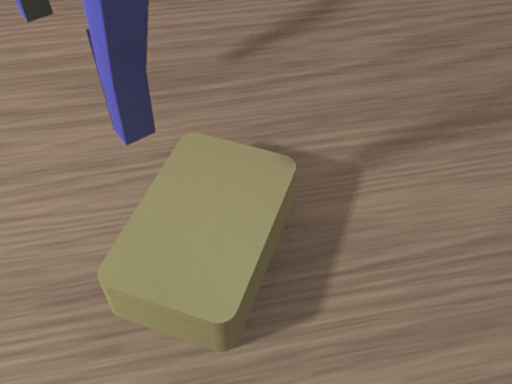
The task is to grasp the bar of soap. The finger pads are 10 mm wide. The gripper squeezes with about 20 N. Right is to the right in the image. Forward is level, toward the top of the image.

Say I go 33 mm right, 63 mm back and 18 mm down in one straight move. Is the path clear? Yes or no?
Yes
